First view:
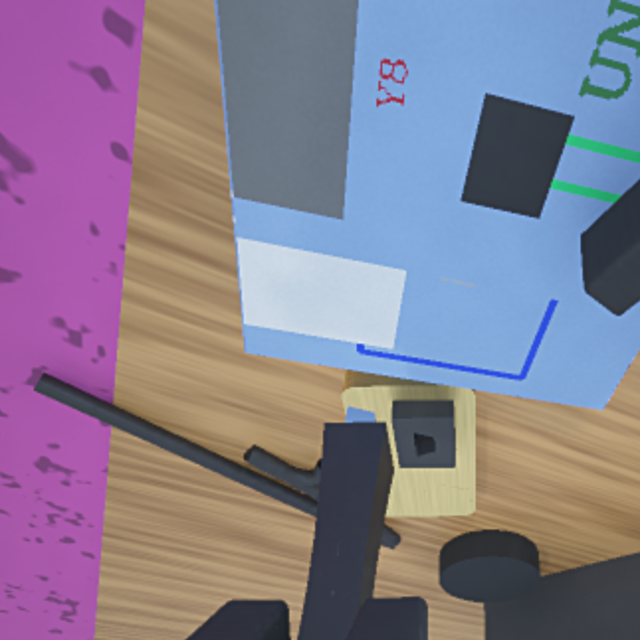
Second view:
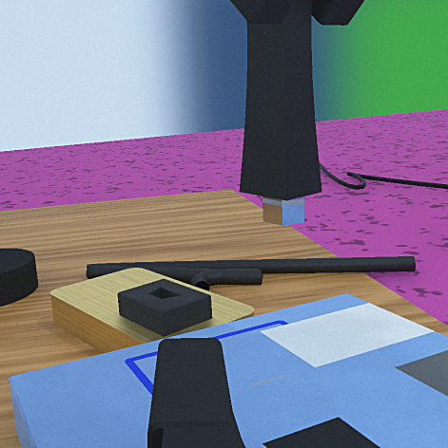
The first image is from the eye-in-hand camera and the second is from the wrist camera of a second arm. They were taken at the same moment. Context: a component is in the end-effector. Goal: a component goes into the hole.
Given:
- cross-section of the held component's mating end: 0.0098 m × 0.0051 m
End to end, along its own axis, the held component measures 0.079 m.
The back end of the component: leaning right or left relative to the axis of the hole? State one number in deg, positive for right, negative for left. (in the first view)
0
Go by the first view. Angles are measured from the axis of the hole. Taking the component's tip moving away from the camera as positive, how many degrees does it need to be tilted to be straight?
-2°
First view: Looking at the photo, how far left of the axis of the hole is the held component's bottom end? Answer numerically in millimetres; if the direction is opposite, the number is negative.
+14.4
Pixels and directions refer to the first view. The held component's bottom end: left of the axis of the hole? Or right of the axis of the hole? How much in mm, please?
Left, 14.4 mm
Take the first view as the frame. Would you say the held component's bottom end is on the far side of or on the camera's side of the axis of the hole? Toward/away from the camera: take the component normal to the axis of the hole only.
Camera's side
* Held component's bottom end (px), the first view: (364, 422)
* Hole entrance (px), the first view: (425, 445)
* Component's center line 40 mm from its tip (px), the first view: (339, 602)
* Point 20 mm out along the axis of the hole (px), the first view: (422, 505)
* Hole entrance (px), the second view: (163, 293)
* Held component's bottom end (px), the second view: (280, 221)
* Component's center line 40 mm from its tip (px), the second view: (279, 38)
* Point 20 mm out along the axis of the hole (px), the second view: (157, 222)
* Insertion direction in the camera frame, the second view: [0.06, 0.97, 0.22]
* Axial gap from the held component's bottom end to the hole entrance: 23.6 mm
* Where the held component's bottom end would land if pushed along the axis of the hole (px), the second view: (283, 318)
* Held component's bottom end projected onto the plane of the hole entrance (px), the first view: (374, 344)
